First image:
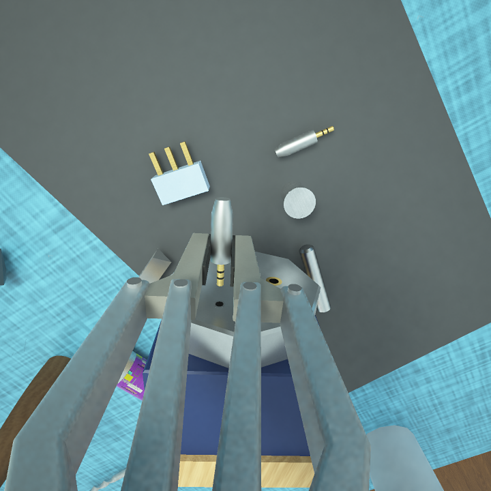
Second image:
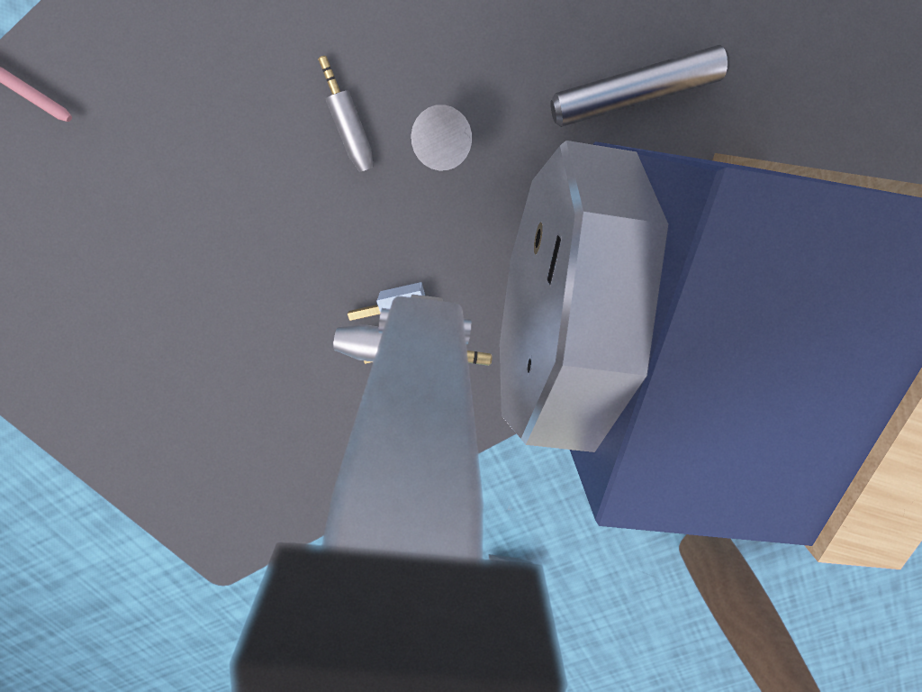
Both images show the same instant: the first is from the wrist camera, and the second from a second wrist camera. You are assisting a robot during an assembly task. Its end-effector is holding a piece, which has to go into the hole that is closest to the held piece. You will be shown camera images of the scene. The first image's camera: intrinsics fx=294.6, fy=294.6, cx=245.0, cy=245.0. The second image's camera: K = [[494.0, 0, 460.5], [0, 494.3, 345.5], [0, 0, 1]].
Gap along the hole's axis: 10.9 mm
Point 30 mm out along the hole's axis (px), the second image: [424, 352]
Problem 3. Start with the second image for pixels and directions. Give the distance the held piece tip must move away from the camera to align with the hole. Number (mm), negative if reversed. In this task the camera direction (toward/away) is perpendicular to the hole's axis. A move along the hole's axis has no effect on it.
-0.7
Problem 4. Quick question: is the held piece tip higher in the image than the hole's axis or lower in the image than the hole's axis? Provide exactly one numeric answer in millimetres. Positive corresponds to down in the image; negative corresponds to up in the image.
-0.3
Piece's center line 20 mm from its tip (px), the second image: [421, 350]
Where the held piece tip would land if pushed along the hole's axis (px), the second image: [528, 364]
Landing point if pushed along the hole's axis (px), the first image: [219, 303]
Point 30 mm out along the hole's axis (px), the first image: [221, 251]
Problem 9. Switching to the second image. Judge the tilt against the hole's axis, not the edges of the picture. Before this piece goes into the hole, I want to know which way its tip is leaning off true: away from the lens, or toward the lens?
Toward the lens
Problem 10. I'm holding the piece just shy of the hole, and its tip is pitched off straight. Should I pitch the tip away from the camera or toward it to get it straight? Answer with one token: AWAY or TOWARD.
AWAY
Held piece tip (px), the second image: [491, 359]
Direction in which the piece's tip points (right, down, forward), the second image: [0.99, 0.13, 0.05]
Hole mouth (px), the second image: [529, 365]
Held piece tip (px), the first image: [220, 285]
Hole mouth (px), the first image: [219, 304]
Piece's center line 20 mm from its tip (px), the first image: [221, 248]
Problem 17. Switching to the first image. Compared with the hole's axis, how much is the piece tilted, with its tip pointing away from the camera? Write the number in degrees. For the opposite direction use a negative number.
-2
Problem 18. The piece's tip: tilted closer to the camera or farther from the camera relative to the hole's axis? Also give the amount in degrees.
2° closer
